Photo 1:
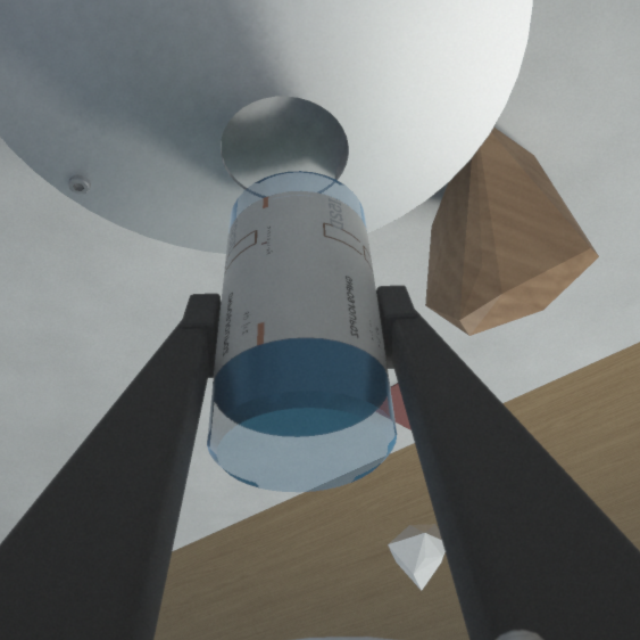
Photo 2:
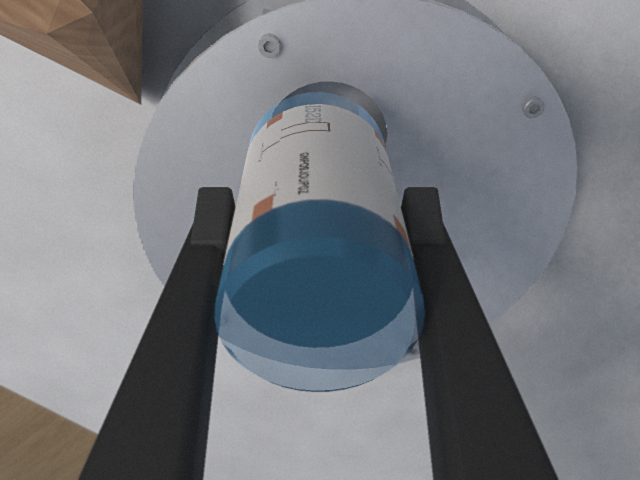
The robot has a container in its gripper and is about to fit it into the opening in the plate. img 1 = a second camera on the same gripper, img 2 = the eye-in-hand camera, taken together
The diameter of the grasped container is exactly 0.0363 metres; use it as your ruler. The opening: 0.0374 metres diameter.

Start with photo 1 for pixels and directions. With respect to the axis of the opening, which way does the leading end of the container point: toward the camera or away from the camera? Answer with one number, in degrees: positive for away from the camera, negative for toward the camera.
-0.8
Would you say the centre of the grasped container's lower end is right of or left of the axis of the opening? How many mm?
right, 4.0 mm
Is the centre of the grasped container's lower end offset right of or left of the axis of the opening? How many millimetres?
right, 4.0 mm
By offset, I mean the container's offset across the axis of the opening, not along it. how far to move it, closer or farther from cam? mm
closer, 6.4 mm
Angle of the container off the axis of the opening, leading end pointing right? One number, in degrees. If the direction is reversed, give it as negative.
-1.3
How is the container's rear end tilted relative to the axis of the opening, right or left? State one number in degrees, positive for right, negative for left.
1.3
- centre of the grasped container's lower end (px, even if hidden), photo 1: [297, 219]
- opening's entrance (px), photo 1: [285, 152]
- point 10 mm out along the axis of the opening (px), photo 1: [284, 173]
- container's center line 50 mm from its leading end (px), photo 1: [301, 380]
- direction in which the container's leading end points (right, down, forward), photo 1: [-0.06, -0.65, 0.76]
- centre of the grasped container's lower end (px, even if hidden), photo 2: [316, 155]
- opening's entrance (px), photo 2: [326, 140]
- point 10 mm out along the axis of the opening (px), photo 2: [328, 155]
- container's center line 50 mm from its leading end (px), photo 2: [318, 272]
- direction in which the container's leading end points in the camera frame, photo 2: [-0.01, -0.59, 0.81]
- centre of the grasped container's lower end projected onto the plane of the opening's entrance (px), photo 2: [314, 120]
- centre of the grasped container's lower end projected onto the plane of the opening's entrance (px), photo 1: [298, 170]
